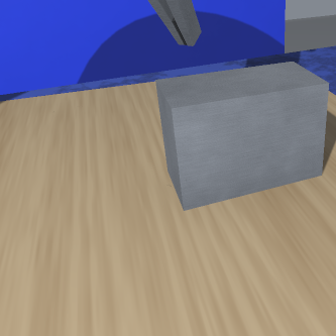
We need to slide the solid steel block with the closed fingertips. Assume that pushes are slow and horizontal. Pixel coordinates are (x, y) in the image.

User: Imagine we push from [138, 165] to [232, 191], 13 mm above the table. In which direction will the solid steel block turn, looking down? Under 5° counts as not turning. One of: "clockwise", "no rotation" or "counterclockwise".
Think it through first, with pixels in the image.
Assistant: In the image, it goes mostly right.
The center of mass is at [242, 130]. Projected to the push's height, it's at [243, 160].
The push's line passes below the center of mass.
Pushing right, below the center of mass, turns it counterclockwise.
Answer: counterclockwise
